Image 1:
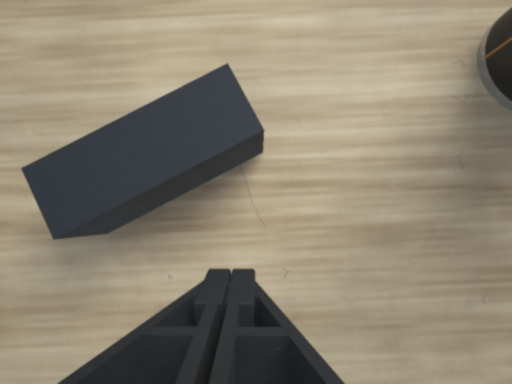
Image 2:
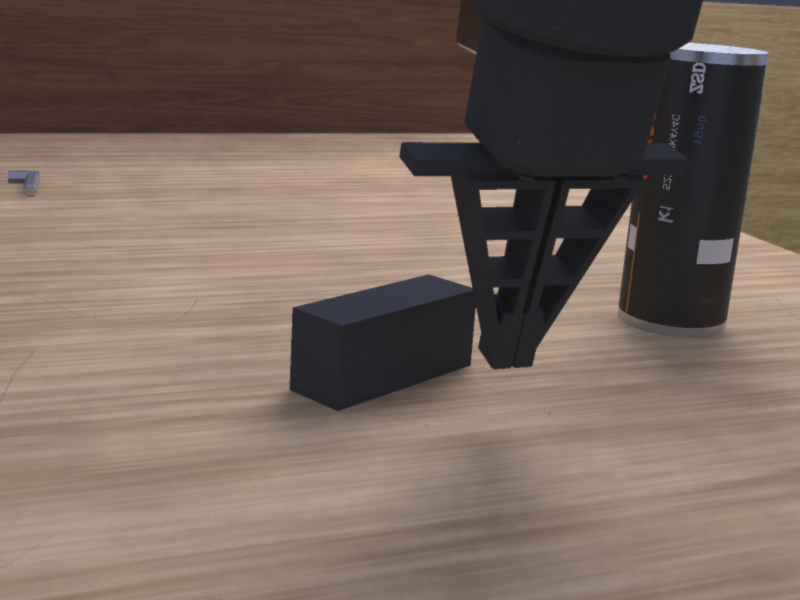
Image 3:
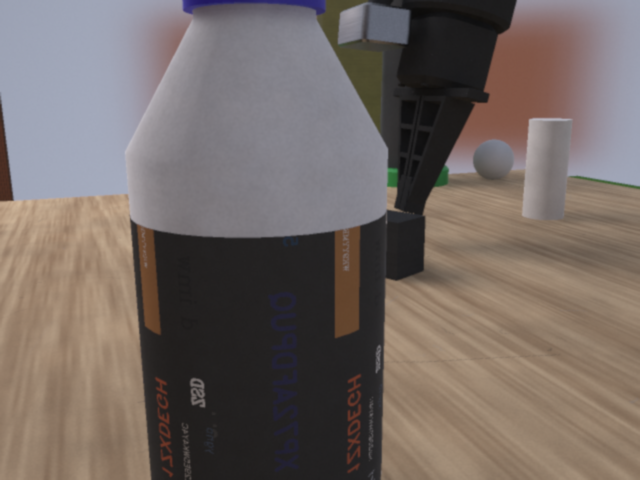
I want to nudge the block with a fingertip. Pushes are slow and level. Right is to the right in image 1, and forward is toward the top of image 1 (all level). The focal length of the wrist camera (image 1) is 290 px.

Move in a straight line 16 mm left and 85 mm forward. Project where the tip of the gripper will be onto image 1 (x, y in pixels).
[191, 63]

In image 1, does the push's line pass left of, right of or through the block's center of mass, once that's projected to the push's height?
Right of it

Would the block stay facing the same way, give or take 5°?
No
